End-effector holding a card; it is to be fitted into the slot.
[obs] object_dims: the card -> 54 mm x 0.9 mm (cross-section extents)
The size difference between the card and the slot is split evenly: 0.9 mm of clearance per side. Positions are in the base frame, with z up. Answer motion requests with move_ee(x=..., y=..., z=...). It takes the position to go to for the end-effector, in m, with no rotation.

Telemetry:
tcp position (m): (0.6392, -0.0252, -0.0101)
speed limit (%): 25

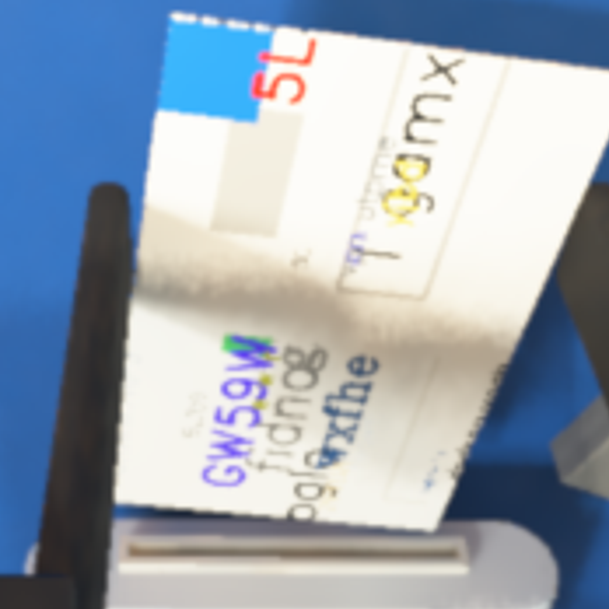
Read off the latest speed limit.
25%
